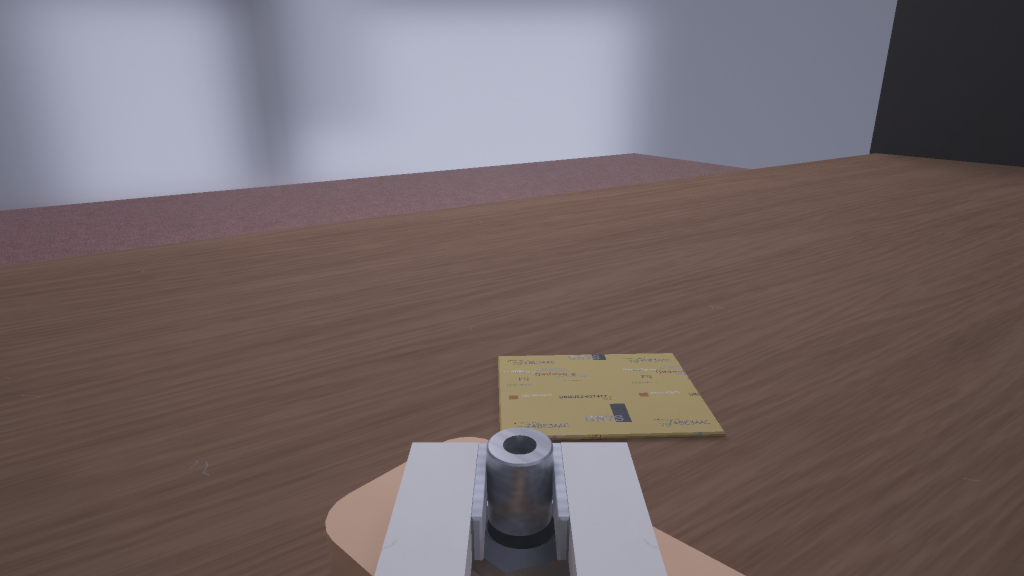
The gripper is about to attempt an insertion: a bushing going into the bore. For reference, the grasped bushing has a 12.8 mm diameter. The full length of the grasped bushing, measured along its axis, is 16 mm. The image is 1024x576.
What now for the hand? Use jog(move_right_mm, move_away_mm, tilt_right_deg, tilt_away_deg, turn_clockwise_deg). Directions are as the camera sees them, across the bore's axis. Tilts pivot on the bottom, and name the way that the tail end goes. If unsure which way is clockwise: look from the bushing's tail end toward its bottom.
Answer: jog(0.3, -0.1, 0, 0, 0)
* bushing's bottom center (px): (519, 513)
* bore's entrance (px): (521, 519)
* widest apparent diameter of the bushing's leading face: 64 px
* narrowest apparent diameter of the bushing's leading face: 43 px
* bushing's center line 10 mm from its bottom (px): (519, 470)
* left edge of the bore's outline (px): (486, 519)
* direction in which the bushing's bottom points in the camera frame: [0.00, 0.95, 0.33]
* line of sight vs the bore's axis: 50.1 degrees
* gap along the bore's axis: 1 mm
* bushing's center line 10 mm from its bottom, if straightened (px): (519, 470)
